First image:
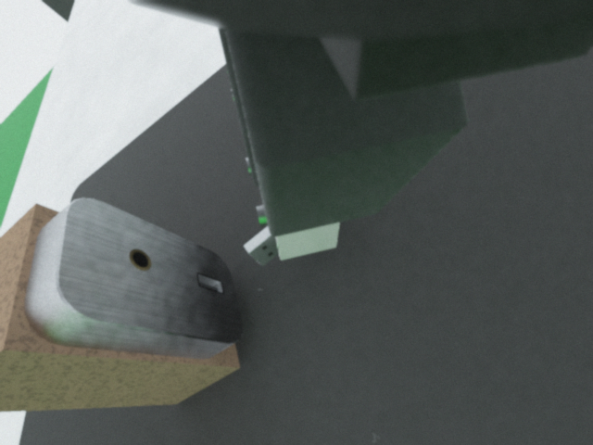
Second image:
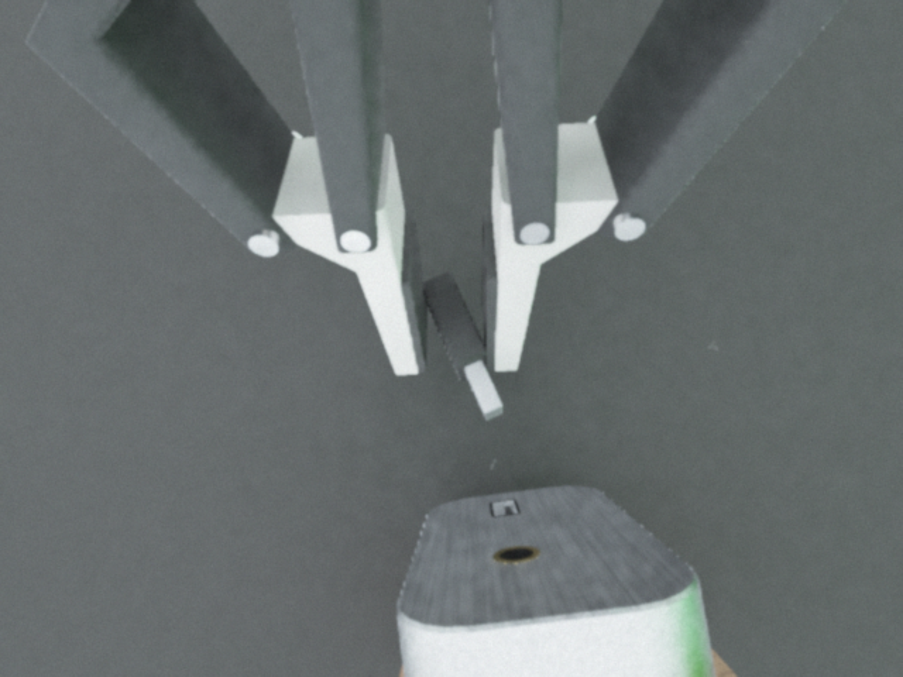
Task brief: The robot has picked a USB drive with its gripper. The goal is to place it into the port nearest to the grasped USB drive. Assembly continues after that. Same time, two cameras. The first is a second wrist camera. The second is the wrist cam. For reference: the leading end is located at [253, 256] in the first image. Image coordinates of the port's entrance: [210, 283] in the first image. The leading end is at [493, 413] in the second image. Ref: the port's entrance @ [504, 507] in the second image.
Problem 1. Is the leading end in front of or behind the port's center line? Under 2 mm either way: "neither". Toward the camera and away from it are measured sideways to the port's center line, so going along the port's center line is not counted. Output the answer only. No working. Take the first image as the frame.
neither

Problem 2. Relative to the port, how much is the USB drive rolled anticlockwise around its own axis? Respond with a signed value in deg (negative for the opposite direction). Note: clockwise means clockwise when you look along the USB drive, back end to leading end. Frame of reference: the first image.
0

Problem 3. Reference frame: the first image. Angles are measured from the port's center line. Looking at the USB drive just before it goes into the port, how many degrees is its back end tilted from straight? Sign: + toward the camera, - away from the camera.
-19°

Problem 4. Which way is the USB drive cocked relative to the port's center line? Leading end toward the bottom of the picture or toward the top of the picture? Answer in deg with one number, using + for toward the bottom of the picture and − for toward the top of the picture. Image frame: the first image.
5

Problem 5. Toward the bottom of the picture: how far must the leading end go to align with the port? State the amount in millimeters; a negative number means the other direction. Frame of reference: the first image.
-0.6

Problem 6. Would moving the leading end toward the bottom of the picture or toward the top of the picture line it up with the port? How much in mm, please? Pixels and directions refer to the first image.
0.6 mm up
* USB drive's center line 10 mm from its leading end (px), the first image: [273, 239]
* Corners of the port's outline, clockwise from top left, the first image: [197, 274], [220, 282], [222, 292], [199, 285]
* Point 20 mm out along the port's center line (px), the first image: [248, 257]
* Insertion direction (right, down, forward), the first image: [-0.80, 0.54, 0.26]
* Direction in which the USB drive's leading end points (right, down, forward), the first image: [-0.77, 0.63, -0.07]
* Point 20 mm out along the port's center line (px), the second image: [491, 422]
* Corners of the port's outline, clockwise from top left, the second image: [492, 502], [512, 500], [517, 513], [494, 516]
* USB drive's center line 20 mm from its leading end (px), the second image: [461, 340]
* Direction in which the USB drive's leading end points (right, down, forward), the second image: [0.38, 0.87, -0.31]
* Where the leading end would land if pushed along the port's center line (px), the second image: [507, 507]
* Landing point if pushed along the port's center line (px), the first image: [210, 285]

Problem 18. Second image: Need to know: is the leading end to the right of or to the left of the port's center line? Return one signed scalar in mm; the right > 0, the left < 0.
0.8

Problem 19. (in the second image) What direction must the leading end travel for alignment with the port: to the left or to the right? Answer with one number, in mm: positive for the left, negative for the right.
0.8

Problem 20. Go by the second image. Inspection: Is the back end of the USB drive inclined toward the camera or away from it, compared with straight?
The back end is inclined 12° away from the camera.

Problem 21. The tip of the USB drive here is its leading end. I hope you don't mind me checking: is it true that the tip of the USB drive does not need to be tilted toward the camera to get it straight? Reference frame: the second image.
Yes
